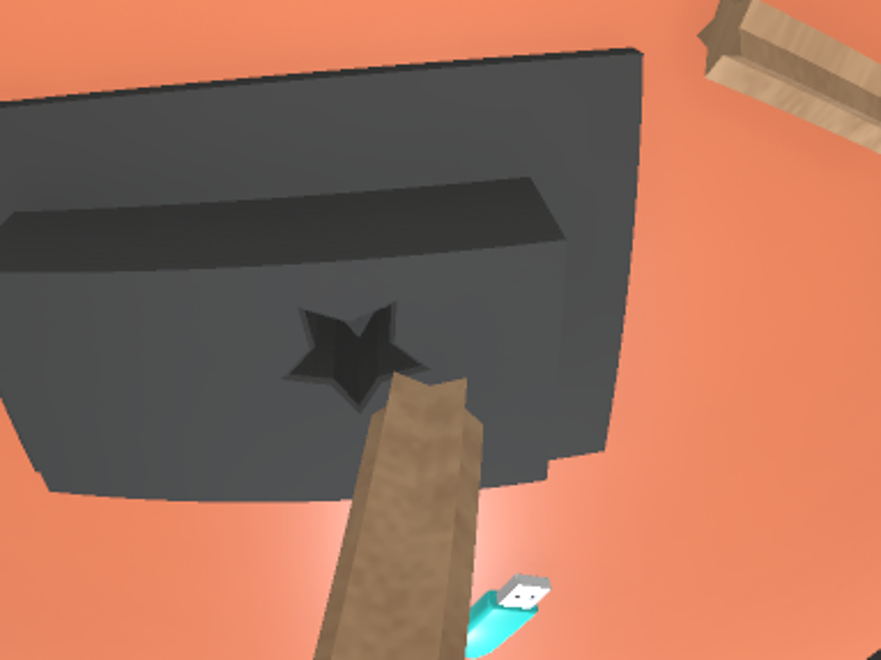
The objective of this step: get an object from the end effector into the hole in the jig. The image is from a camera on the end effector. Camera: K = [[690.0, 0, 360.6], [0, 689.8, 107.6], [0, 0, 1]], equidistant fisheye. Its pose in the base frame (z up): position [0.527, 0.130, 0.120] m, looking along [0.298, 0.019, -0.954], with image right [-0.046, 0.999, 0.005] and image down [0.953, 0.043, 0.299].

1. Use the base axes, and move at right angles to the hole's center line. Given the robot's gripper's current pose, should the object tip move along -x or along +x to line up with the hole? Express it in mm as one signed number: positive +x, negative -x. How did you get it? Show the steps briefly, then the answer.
Move right ≈ -11.3 mm, along [-0.12, 0.99, 0.00]
Move to the far side ≈ -4.1 mm, along [0.99, 0.12, 0.00]
x: -11.3 × -0.12 + -4.1 × 0.99 = -2.7 mm
Answer: -2.7
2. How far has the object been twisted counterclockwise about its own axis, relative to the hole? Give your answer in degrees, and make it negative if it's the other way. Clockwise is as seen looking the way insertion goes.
-4
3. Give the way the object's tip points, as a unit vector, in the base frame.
[-0.10, 0.17, -0.98]
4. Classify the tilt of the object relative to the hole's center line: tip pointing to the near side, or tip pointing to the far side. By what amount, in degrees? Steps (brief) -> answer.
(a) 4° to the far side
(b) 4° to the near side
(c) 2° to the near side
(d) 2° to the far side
If it were straight, the object would be seen about 43° from end-on
It's seen about 47° from end-on
Its rear end leans 47 - 43 = 4° to the far side, so its tip points to the near side
Answer: b
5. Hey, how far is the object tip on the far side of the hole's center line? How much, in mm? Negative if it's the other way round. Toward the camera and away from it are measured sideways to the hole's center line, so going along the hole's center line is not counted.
4.1
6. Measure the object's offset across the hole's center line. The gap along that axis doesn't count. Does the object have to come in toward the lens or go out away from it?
in
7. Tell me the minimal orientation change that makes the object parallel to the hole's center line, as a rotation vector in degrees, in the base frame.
[-10, -5, 0]
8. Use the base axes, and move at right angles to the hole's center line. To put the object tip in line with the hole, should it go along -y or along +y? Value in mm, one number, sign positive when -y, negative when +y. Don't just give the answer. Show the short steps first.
Move right ≈ -11.3 mm, along [-0.12, 0.99, 0.00]
Move to the far side ≈ -4.1 mm, along [0.99, 0.12, 0.00]
y: -11.3 × 0.99 + -4.1 × 0.12 = -11.7 mm
Answer: 11.7
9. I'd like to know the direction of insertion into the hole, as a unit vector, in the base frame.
[0.00, 0.00, -1.00]
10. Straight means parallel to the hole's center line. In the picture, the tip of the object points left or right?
right
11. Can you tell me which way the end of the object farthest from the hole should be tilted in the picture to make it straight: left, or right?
Right
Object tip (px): (428, 408)
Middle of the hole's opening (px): (353, 356)
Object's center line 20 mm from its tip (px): (412, 512)
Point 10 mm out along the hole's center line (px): (352, 396)
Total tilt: 11°
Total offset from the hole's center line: 12.0 mm
